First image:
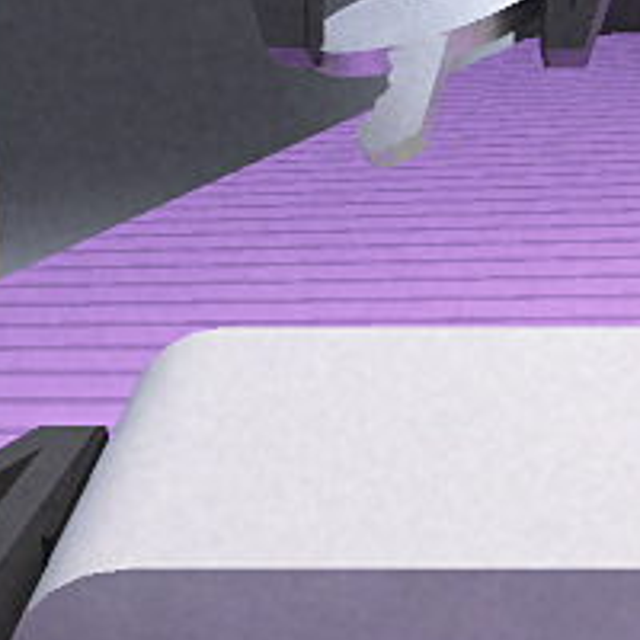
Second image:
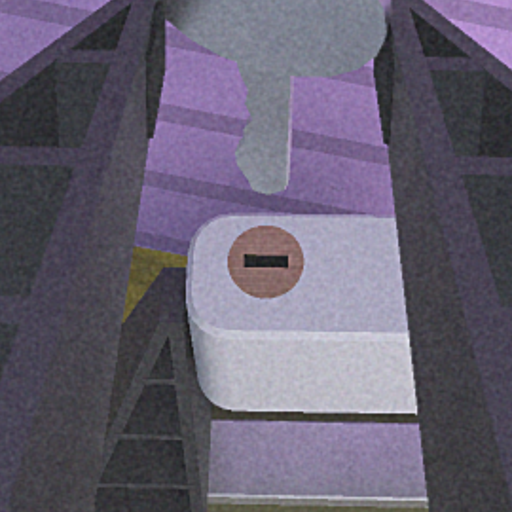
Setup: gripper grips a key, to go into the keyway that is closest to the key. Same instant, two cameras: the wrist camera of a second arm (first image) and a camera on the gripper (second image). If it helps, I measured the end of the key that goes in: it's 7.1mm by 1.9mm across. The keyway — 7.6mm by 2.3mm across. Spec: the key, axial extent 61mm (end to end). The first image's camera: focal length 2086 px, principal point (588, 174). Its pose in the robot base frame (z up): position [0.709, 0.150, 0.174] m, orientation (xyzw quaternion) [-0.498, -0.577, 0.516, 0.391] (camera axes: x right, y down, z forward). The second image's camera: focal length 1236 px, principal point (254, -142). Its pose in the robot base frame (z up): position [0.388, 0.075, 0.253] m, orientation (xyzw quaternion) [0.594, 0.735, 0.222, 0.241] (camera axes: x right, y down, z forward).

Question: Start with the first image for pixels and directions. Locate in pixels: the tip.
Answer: (382, 159)

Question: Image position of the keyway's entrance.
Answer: (322, 486)

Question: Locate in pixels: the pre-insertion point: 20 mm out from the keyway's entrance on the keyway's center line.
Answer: (351, 372)

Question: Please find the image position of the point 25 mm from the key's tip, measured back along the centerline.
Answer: (411, 75)

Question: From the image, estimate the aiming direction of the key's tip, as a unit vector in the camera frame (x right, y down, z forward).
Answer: [-0.02, 0.35, -0.94]

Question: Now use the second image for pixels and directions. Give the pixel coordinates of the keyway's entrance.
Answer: (265, 261)

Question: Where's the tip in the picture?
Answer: (262, 186)

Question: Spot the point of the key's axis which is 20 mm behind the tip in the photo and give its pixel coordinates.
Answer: (263, 114)

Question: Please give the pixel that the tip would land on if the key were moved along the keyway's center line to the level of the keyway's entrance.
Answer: (267, 318)

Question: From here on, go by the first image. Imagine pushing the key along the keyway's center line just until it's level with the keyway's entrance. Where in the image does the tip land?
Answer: (323, 361)

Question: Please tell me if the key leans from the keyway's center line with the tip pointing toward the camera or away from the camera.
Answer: away

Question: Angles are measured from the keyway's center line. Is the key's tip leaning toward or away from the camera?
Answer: It's leaning away from the camera.

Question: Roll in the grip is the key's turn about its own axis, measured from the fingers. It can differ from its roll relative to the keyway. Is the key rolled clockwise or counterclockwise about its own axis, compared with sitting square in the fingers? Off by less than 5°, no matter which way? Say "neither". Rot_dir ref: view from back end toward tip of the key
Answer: clockwise

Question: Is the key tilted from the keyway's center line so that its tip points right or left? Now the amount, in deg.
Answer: 0.9° left

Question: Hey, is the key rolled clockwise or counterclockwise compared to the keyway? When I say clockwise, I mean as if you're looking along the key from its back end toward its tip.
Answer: clockwise

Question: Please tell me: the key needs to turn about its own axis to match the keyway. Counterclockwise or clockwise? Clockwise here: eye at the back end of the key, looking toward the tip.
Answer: counterclockwise

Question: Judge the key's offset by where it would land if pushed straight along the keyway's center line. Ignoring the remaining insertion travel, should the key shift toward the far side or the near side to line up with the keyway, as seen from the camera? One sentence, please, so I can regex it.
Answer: It should shift toward the far side.

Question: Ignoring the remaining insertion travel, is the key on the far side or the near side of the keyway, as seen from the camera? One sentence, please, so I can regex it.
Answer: It is on the near side.
